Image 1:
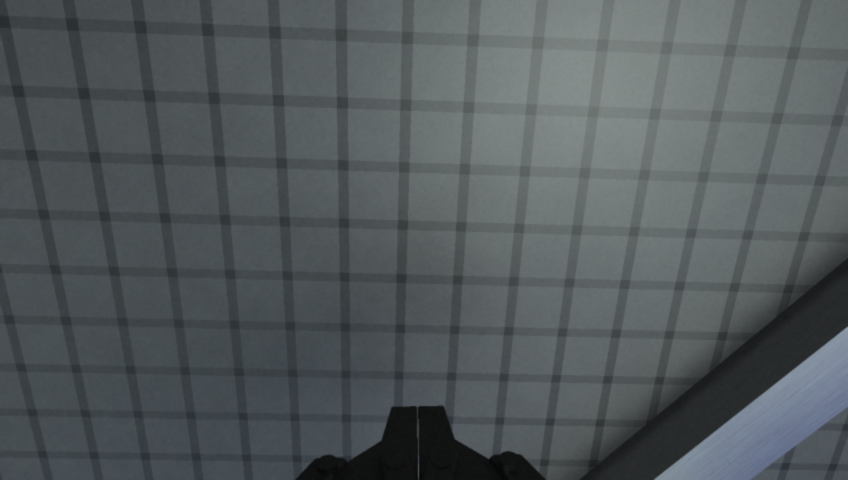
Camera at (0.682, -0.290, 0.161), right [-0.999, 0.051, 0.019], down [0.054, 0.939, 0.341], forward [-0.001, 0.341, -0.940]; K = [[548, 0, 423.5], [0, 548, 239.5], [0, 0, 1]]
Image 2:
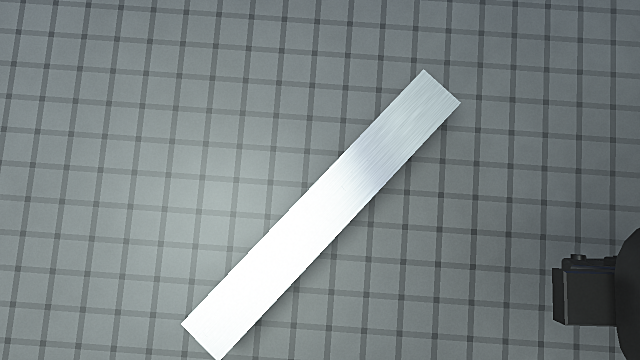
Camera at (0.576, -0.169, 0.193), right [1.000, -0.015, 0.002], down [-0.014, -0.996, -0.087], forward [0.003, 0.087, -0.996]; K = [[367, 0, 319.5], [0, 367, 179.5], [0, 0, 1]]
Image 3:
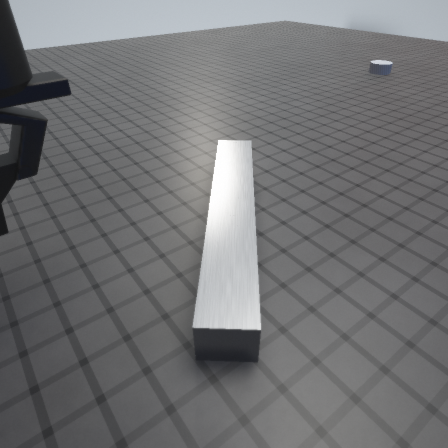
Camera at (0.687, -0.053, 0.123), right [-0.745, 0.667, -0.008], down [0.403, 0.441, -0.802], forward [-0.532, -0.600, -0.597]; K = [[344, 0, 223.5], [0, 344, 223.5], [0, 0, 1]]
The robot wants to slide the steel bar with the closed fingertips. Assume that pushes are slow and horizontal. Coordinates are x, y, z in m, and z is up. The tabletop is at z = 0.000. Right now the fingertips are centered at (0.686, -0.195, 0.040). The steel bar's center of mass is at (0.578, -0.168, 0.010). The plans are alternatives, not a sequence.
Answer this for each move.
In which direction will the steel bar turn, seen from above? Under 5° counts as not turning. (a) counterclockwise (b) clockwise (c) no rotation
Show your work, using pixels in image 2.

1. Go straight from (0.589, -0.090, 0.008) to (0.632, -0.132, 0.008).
Center of mass: (324, 210)
Path: (342, 60) to (428, 139)
Looking along the push, its line passes 0.063 m left of the center of mass.
Pushing on the left turns it clockwise.
Answer: b

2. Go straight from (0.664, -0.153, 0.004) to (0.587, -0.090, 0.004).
Center of mass: (324, 210)
Path: (489, 179) to (337, 63)
Looking along the push, its line passes 0.066 m right of the center of mass.
Pushing on the right turns it counterclockwise.
Answer: a

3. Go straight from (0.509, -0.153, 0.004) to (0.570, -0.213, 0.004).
Center of mass: (324, 210)
Path: (188, 183) to (309, 301)
Looking along the push, its line passes 0.038 m right of the center of mass.
Pushing on the right turns it counterclockwise.
Answer: a
